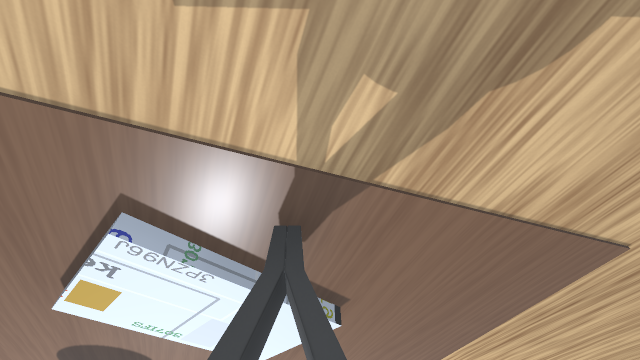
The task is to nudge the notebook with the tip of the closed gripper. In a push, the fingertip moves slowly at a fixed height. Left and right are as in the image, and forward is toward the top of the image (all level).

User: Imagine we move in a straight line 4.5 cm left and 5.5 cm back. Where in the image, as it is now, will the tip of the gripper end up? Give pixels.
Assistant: [219, 298]

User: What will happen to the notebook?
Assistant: It slides along with almost no turn.
